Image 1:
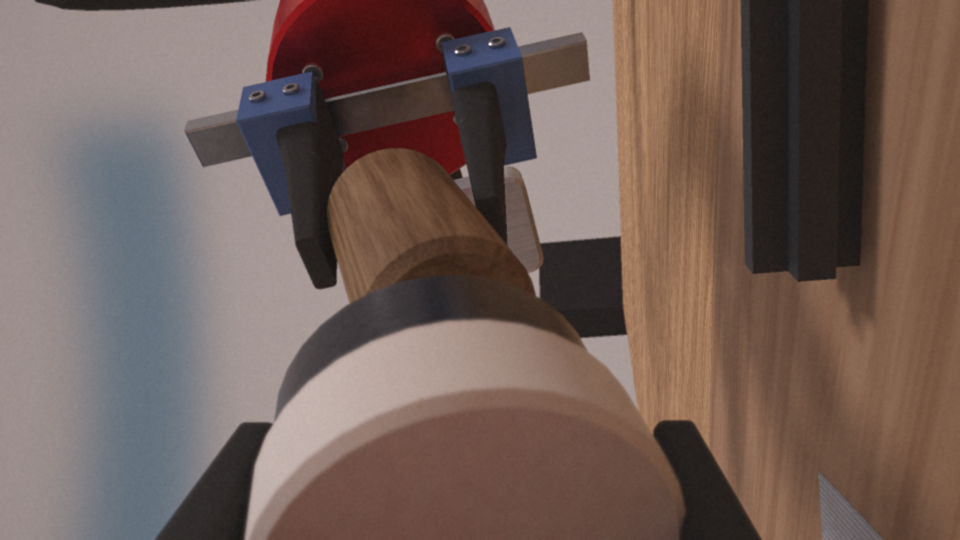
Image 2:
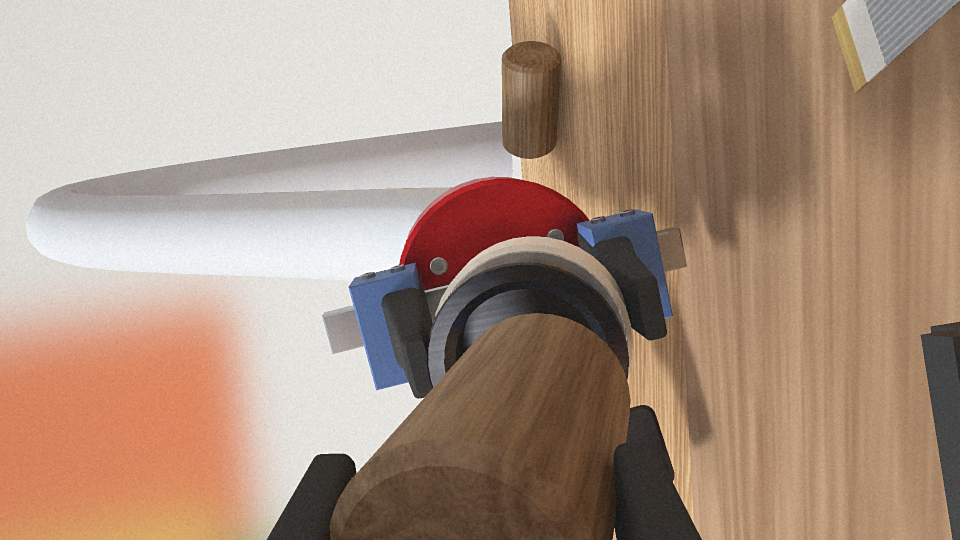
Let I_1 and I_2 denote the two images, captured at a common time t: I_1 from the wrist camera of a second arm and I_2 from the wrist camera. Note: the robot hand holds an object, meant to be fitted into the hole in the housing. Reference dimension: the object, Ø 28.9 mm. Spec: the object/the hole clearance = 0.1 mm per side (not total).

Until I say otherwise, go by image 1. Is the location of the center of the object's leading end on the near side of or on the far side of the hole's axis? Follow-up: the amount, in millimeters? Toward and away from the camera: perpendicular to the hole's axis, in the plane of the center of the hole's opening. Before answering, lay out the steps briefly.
Image 1: tip at [453, 326], hole at [440, 416]
Image 2: tip at [543, 394], hole at [526, 362]
Let g be the gap along the axis, d the offset away from image 1's camera, and s the offset to the right in image 1
s ≈ 4.8 mm
In image 1 it looks 13.0 mm out along the axis: 0.61 g - 0.79 d + 0.03 s = 13.0
In image 2 it looks 4.4 mm out along the axis: 0.32 g - 0.91 d - 0.28 s = 4.4
Solving: g = 23.7 mm, d = 2.0 mm
Answer: 2.0 mm to the far side
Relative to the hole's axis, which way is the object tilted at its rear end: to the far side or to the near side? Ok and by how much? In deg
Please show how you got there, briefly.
Tip at [453, 326]
50 mm back along its center line: [396, 216]
If it were straight, that would be at [420, 208]
The difference has a component of 1.4 px to the far side
At about 4.35 px/mm, that's 1.4 / 4.35 = 0.3 mm
Its rear end leans asin(0.3 / 50) = 0° that way
Answer: 0 degrees
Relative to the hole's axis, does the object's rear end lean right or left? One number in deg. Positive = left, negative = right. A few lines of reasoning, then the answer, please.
Tip at [453, 326]
50 mm back along its center line: [396, 216]
If it were straight, that would be at [420, 208]
The difference has a component of 25.2 px left
At about 4.69 px/mm, that's 25.2 / 4.69 = 5.4 mm
Its rear end leans asin(5.4 / 50) = 6° that way, so its tip points right
Answer: 6
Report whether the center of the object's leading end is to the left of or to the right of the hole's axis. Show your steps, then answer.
Tip at [453, 326], hole at [440, 416]
Gap along the axis ≈ 23.4 mm
Pushed straight in, it lands at [480, 418]
Its miss has a component of 37.7 px right
Scale that way ≈ 7.89 px/mm
Offset = 37.7 / 7.89 = 4.8 mm
Answer: Right
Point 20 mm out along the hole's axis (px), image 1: [423, 335]
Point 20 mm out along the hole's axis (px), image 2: [517, 398]
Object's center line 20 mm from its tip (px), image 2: [520, 443]
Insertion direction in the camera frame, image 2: [0.12, -0.19, 0.97]
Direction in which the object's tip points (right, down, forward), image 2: [0.23, -0.19, 0.96]
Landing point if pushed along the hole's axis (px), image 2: [549, 352]
